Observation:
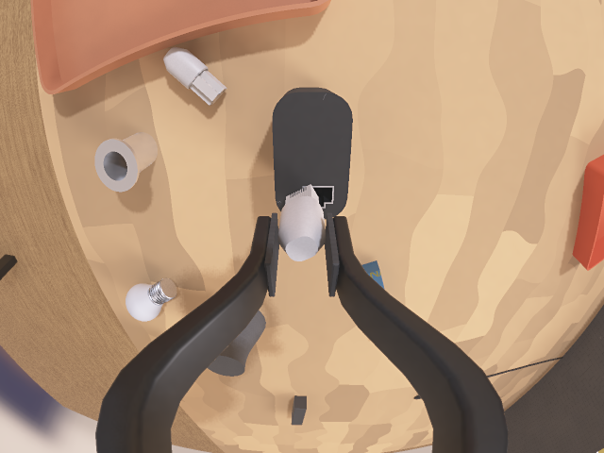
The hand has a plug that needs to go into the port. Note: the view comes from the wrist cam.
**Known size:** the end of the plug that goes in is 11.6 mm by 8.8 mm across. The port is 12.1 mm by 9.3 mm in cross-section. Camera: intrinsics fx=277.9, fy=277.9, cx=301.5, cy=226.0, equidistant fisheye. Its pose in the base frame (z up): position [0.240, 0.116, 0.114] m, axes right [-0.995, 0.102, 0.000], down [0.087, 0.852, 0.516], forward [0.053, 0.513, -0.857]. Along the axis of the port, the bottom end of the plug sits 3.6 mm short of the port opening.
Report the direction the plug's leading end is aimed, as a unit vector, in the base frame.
[0.00, 0.01, -1.00]
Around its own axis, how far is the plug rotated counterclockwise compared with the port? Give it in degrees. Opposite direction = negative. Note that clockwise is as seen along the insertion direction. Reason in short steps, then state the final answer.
Across its leading end, its midline runs from (290, 202) to (314, 190)
Matched to the port, that would run from (288, 196) to (316, 196)
So it's rolled about 29° counterclockwise
So: 29
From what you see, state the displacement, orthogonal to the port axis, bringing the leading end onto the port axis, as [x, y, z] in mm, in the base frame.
[-6.7, 1.5, 0.0]
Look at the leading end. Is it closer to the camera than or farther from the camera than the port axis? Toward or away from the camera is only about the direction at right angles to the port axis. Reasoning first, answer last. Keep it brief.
Leading end at (302, 196), port at (318, 194)
Gap along the axis ≈ 3.6 mm
Pushed straight in, it lands at (302, 193)
Its miss has a component of 2.8 px closer to the camera
Scale that way ≈ 2.13 px/mm
Offset = 2.8 / 2.13 = 1.3 mm
So: Closer
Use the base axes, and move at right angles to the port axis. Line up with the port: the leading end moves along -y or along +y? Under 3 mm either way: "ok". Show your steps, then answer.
Move right ≈ 6.7 mm, along [-1.00, 0.03, 0.00]
Move farther from the camera ≈ 1.3 mm, along [0.03, 1.00, 0.00]
y: 6.7 × 0.03 + 1.3 × 1.0 = 1.5 mm
So: ok
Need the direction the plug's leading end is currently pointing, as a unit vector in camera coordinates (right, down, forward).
[0.00, -0.51, 0.86]
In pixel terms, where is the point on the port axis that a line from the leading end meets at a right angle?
(318, 198)
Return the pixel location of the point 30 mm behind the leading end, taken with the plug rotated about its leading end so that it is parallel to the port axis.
(302, 236)
